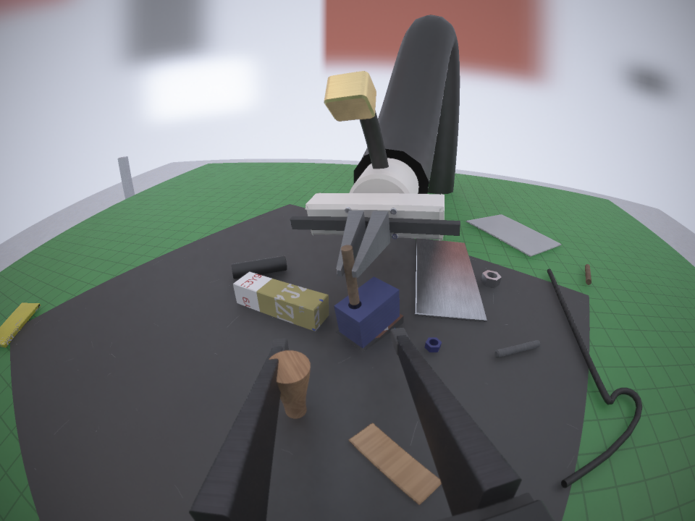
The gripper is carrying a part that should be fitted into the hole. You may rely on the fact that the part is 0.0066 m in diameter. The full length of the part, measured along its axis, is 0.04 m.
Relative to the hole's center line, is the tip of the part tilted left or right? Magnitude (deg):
0°
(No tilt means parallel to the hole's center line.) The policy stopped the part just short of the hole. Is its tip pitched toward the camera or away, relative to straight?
Its tip is pitched toward the camera.
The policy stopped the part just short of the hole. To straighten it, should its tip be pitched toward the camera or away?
Its tip should be pitched away from the camera.
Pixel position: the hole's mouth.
(354, 304)
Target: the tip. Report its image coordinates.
(354, 301)
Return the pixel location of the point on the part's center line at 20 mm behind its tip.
(350, 276)
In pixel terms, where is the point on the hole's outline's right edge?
(361, 303)
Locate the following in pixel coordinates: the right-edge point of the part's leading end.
(359, 300)
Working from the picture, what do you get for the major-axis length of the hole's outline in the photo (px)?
14
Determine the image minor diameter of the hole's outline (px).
9
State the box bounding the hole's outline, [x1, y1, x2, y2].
[348, 299, 361, 309]
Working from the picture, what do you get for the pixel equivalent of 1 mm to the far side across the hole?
1.1
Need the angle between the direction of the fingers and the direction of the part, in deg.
90
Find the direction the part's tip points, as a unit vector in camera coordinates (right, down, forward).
[0.12, 0.83, 0.55]
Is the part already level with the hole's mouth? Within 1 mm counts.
yes
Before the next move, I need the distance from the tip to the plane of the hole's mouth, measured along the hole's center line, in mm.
0
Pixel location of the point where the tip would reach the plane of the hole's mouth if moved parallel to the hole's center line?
(354, 302)
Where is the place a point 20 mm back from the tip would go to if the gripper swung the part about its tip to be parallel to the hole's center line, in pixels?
(351, 277)
